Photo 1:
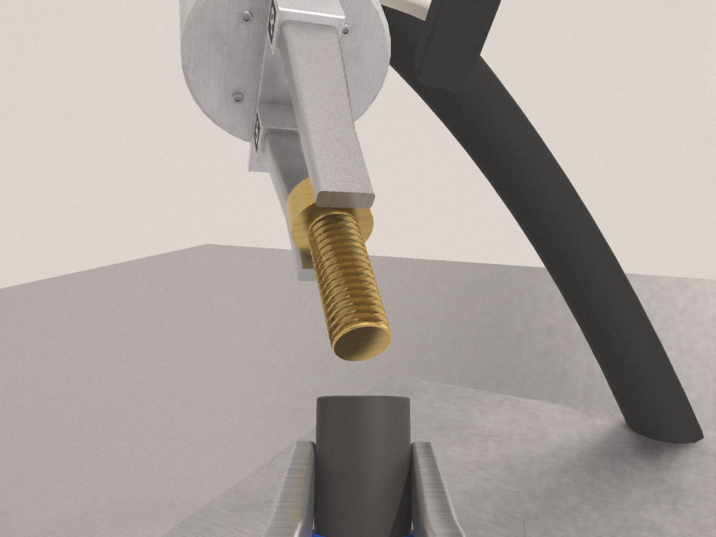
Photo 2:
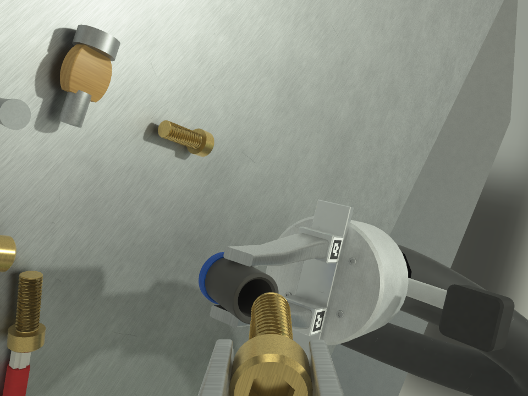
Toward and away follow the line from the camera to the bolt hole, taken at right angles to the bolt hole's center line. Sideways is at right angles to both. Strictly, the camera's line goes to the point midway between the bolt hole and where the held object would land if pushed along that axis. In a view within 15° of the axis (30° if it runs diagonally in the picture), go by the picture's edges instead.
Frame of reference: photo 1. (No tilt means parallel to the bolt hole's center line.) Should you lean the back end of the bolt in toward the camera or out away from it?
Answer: toward
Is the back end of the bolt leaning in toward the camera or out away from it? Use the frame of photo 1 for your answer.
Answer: away
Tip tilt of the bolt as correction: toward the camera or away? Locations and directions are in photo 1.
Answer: As correction, the tip should be tilted 28° away from the camera.
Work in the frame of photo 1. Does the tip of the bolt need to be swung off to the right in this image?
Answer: No.
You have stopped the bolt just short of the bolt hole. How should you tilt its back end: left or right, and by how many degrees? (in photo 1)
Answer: Right, 12°
